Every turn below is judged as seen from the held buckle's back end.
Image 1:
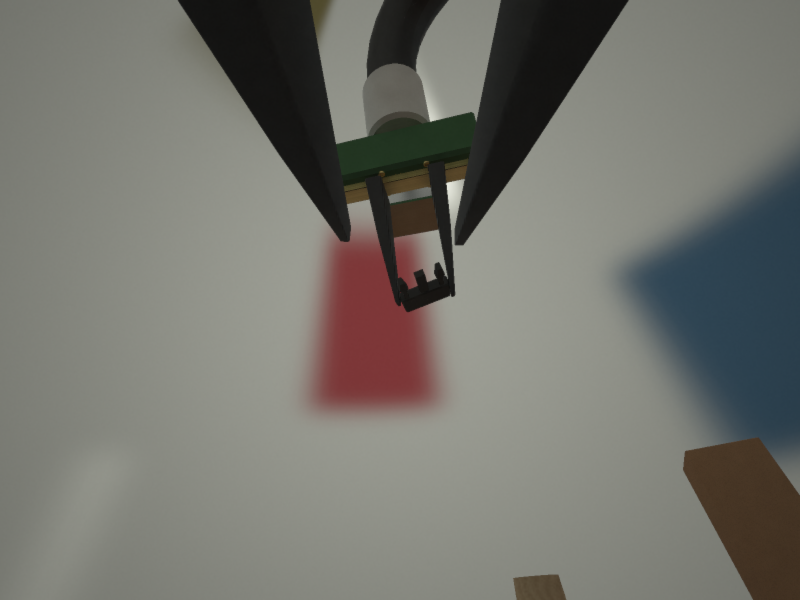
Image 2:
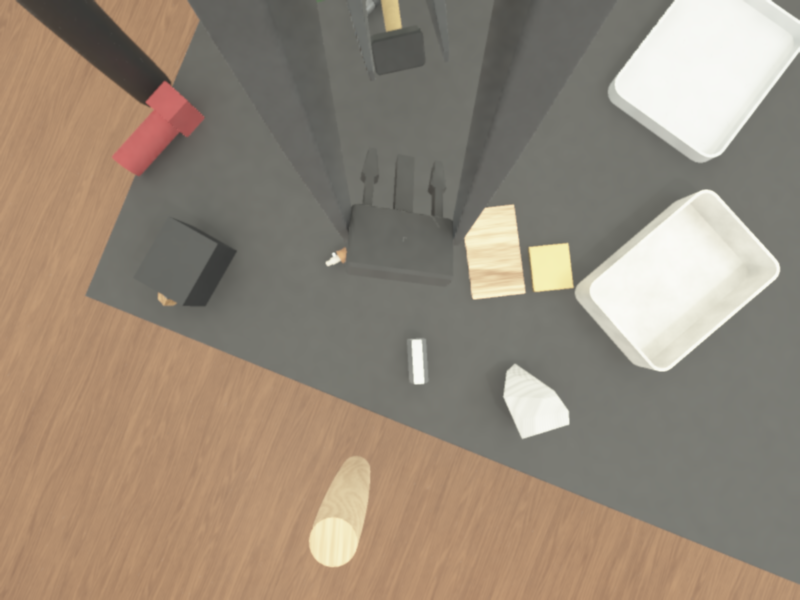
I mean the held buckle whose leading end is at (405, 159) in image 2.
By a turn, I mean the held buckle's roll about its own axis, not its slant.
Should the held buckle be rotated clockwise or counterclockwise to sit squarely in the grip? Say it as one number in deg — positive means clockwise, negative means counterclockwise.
-12
